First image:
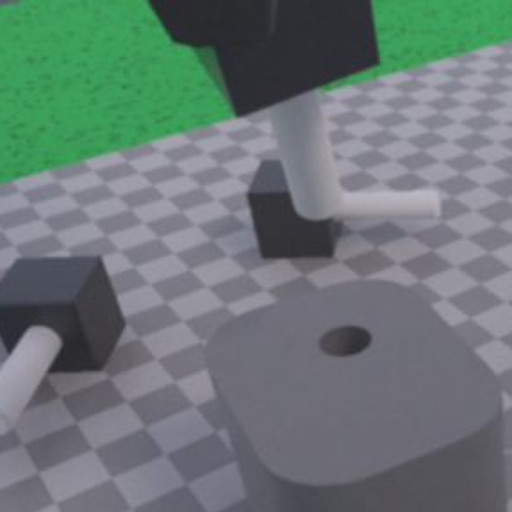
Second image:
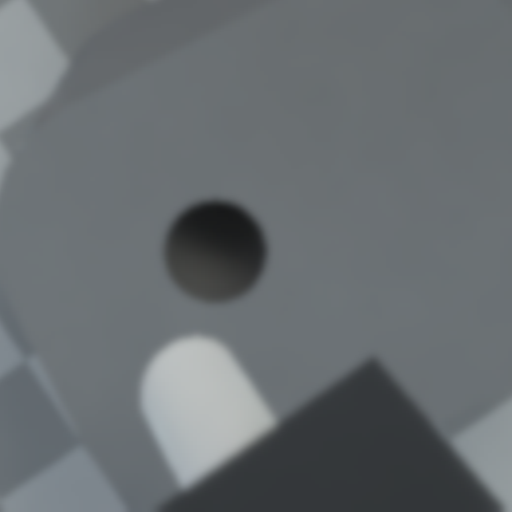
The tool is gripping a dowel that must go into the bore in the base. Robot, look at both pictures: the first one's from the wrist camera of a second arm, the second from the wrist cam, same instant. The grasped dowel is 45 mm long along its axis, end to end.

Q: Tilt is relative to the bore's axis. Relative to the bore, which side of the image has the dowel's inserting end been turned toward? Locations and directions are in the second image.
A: Left
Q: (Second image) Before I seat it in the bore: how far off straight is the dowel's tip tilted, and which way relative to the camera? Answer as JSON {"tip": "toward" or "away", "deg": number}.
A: {"tip": "away", "deg": 5}
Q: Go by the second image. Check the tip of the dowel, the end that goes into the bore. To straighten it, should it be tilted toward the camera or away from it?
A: Toward the camera
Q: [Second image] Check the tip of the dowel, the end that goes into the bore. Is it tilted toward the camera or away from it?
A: Away from it
